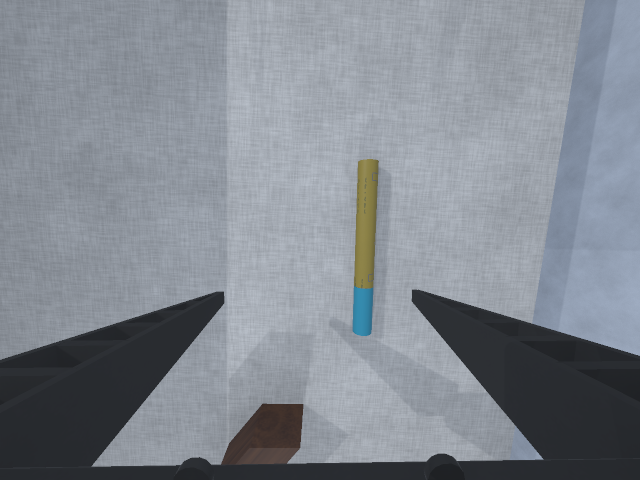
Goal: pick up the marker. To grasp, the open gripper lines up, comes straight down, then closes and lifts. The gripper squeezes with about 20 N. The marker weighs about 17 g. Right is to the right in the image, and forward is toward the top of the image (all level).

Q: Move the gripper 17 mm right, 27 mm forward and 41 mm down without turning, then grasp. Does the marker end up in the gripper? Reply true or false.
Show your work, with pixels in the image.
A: Open fingertips: (268, 241) and (413, 240)
Their height above the table: 22 mm
Way in: clear.
Between the pads: nothing. They close 5 mm short of it.
Answer: false
